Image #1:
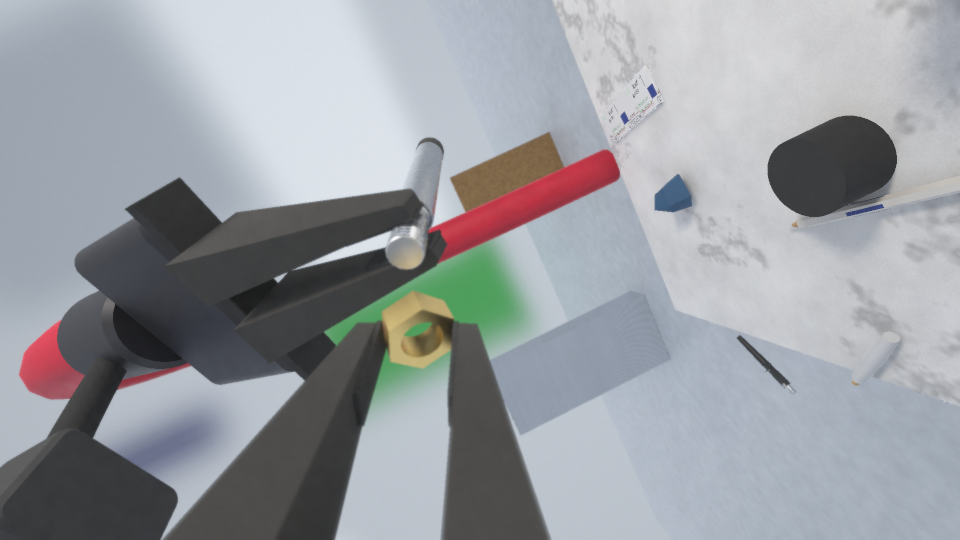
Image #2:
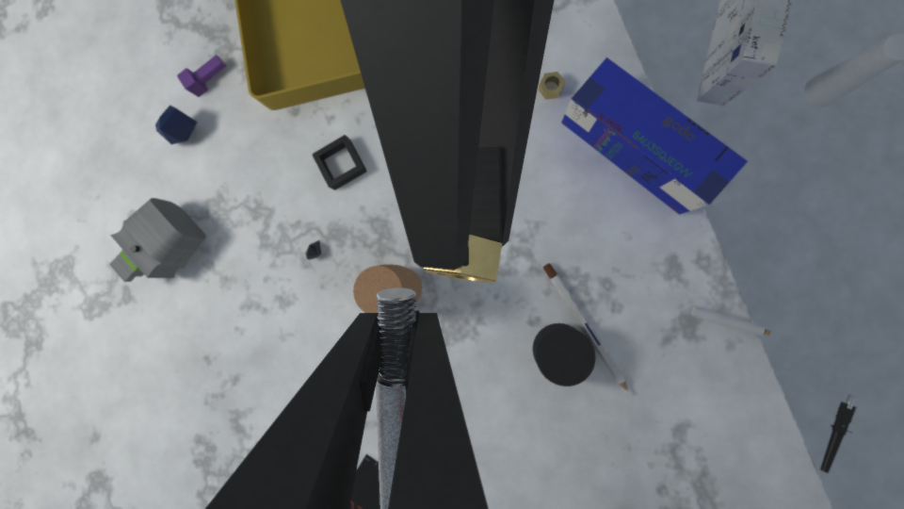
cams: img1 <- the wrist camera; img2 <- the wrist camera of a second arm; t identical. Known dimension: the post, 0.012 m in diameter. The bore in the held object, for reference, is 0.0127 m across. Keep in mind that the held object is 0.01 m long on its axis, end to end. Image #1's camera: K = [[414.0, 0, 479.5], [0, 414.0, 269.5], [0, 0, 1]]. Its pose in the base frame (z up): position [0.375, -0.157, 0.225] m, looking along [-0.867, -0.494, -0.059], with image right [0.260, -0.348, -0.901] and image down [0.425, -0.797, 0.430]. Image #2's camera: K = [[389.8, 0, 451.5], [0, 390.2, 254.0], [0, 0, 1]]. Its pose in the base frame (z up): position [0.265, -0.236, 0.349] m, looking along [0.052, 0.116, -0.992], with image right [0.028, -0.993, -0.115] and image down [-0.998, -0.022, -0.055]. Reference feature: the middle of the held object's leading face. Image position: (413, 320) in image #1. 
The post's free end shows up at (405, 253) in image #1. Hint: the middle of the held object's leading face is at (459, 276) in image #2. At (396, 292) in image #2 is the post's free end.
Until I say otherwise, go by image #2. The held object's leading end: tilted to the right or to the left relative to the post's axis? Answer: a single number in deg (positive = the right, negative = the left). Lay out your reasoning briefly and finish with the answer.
Leading end at (459, 276)
10 mm back along its center line: (465, 241)
If it were straight, that would be at (459, 240)
The difference has a component of 6.6 px to the right
At about 3.65 px/mm, that's 6.6 / 3.65 = 1.8 mm
Its tail end leans asin(1.8 / 10) = 10° that way, so its leading end points to the left
So: -10
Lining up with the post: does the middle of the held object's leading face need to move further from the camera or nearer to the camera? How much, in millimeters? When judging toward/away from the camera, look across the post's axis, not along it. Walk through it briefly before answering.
Image #2: leading end at (459, 276), post at (396, 292)
Image #1: leading end at (413, 320), post at (405, 253)
Let g be the gap along the axis, d the offset away from image #2's camera, and s the offset to the right in image #2
s ≈ 18.0 mm
In image #2 it looks 3.6 mm out along the axis: 0.96 g + 0.28 d - 0.02 s = 3.6
In image #1 it looks 19.5 mm out along the axis: 0.5 g - 0.65 d + 0.58 s = 19.5
Solving: g = 6.7 mm, d = -8.8 mm
So: 8.8 mm further
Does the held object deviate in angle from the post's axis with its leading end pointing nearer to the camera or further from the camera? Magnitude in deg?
17° nearer
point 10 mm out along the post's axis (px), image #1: (400, 270)
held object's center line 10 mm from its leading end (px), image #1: (422, 339)
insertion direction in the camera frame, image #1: [-0.04, -0.52, 0.86]
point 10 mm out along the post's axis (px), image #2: (395, 259)
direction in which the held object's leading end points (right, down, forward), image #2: [-0.16, 0.98, -0.12]
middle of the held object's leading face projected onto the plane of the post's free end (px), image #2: (459, 300)
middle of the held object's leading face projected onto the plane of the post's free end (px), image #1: (415, 307)
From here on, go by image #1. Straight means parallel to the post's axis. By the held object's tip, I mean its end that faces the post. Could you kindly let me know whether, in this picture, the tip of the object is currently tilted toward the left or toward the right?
The tip is tilted toward the left.
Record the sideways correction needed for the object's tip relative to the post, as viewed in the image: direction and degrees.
Right, 19°
